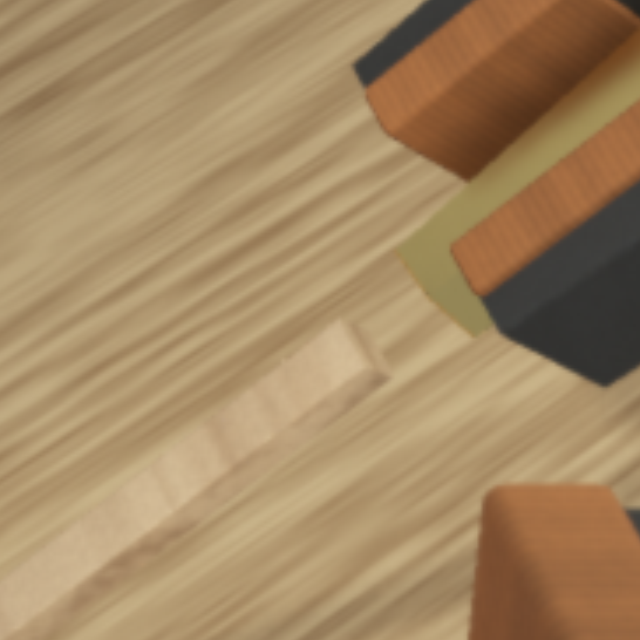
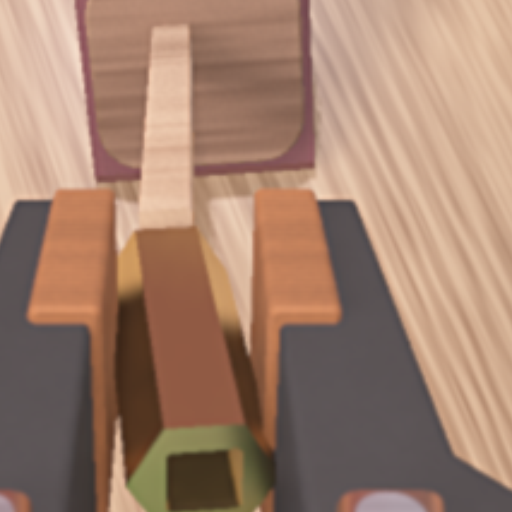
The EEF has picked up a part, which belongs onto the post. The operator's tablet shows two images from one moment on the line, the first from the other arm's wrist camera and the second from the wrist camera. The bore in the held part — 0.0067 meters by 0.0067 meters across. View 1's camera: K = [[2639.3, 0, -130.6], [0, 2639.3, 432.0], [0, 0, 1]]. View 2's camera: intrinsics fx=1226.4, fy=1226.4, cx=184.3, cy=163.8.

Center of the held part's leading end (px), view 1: (439, 292)
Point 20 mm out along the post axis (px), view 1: (520, 230)
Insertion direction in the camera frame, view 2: [0.00, -0.42, 0.91]
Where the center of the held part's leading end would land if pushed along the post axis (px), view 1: (366, 348)
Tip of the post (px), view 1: (366, 348)
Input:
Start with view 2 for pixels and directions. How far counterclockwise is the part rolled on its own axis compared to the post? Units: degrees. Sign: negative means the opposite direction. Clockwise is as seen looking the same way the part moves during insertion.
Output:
-4
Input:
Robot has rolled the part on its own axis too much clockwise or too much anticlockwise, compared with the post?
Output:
clockwise
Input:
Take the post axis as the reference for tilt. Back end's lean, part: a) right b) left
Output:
a
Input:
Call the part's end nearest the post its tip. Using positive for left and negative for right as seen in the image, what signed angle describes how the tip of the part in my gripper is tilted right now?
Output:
6°
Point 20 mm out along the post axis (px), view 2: (164, 321)
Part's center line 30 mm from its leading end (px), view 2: (197, 443)
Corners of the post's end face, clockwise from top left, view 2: (138, 211), (191, 207), (194, 254), (142, 257)
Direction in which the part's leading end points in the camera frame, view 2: [-0.11, -0.44, 0.89]
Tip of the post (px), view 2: (166, 233)
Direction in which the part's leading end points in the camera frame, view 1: [-0.67, 0.64, 0.37]
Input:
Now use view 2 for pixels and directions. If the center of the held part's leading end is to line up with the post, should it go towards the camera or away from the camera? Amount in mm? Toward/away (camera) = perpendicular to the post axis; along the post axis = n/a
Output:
0.0 mm
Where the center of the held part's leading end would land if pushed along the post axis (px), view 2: (166, 232)
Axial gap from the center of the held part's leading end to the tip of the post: 9.7 mm
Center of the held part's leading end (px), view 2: (165, 272)
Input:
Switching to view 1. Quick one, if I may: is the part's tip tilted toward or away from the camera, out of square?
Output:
Toward
